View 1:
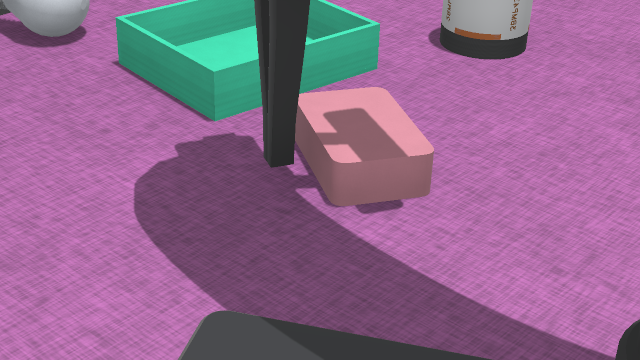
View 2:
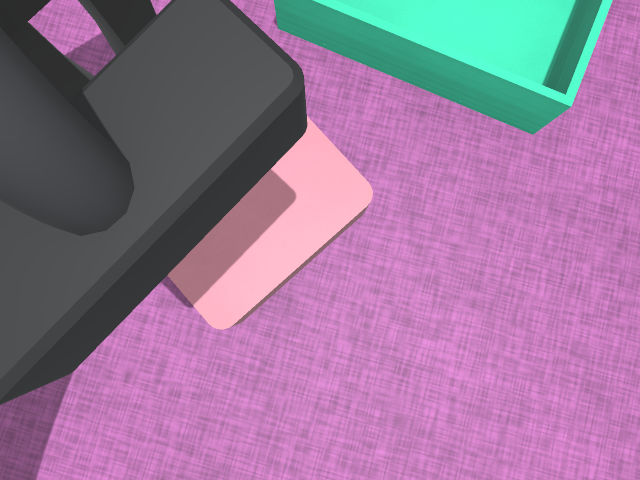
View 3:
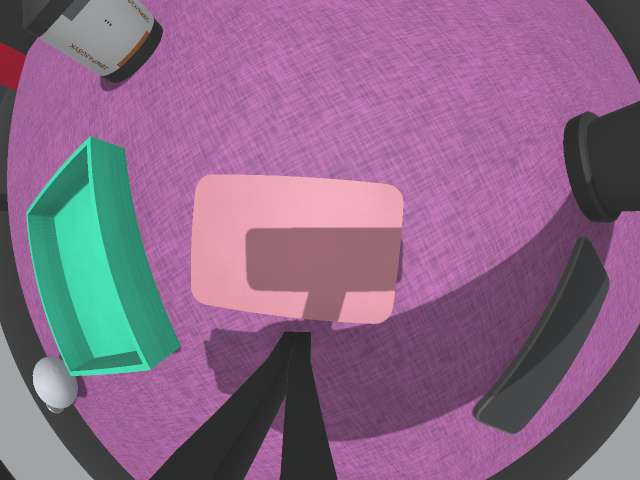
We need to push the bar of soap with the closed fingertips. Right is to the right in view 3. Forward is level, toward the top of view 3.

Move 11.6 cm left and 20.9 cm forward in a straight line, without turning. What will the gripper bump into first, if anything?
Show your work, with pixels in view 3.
Path of the gripper's tip: (298, 343) to (153, 34)
Height above the table: 1.0 cm to 1.0 cm
After 1.6 cm, a finger hits the bar of soap at (291, 316).
Answer: The bar of soap
